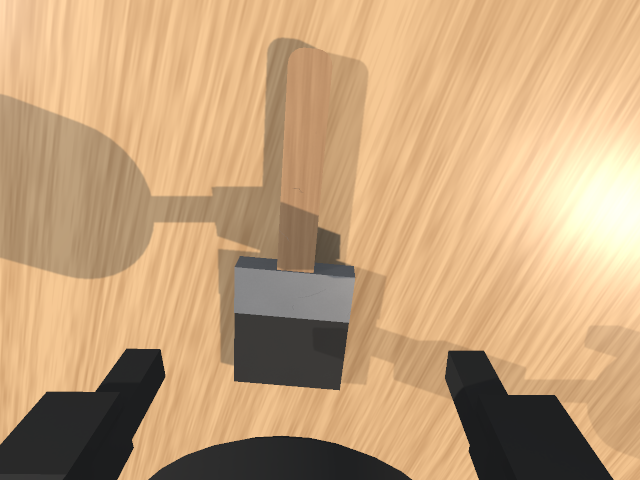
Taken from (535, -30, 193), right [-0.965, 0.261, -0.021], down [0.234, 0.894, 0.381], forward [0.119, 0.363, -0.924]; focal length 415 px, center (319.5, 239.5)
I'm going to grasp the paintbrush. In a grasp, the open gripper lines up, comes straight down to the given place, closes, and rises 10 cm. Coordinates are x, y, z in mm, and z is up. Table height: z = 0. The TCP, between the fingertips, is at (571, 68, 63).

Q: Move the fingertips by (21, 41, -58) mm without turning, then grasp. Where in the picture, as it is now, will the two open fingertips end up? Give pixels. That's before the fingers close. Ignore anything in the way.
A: (197, 358) and (392, 359)

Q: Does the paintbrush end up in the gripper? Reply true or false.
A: true

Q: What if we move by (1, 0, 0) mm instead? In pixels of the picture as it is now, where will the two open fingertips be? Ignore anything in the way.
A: (161, 360) and (441, 361)

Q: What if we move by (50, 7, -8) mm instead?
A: (70, 383) and (323, 384)
